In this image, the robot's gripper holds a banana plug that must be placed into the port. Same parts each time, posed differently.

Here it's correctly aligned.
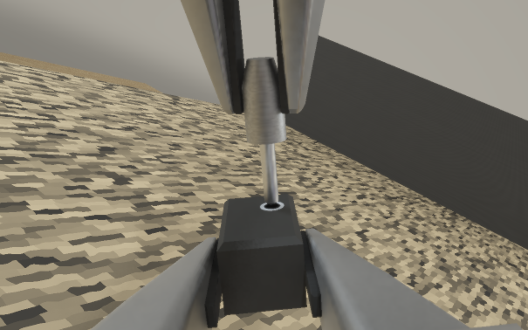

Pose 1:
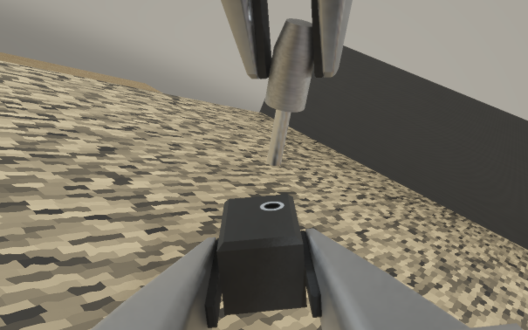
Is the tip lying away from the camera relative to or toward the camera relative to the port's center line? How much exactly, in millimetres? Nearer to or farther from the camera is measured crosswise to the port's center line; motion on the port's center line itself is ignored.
away, 4 mm
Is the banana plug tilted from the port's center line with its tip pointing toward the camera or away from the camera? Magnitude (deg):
away, 12°

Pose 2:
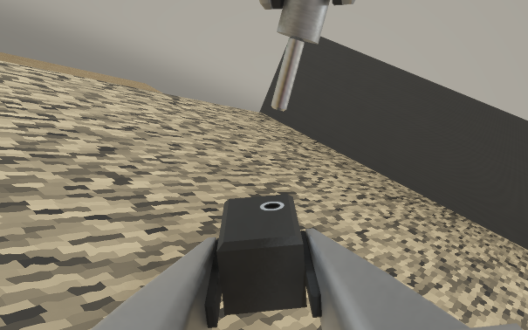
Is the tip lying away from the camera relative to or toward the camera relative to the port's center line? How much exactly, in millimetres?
toward, 5 mm
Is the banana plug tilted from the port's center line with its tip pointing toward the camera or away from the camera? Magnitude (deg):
toward, 5°

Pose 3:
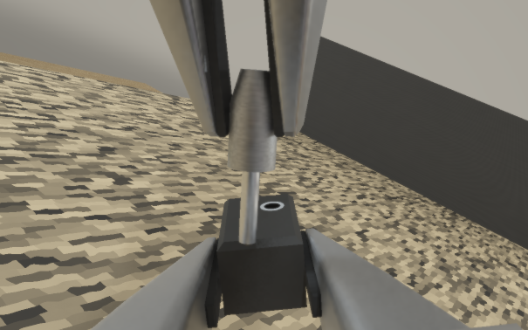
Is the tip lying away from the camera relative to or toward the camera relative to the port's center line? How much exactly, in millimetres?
toward, 24 mm
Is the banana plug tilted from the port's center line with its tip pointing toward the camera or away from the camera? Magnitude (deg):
toward, 5°
